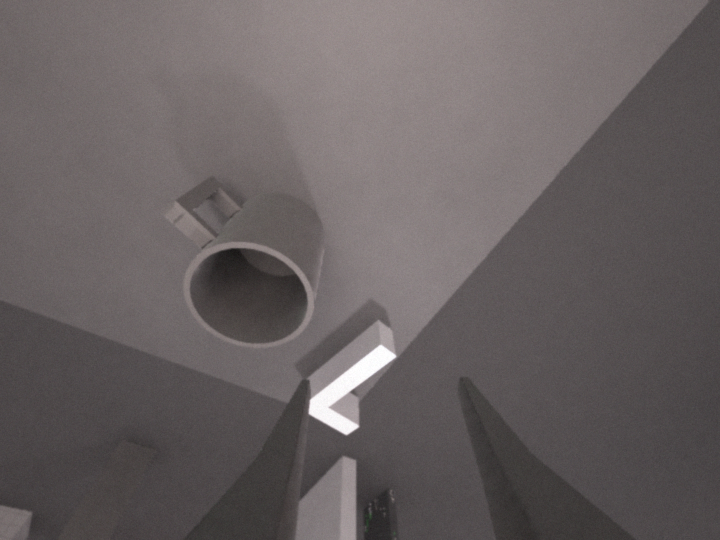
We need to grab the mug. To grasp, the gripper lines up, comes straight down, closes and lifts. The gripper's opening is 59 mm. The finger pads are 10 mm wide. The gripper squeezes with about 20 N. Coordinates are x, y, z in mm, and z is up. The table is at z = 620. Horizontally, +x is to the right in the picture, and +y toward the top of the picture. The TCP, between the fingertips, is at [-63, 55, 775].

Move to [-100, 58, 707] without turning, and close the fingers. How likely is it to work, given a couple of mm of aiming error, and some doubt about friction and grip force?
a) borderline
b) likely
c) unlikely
a
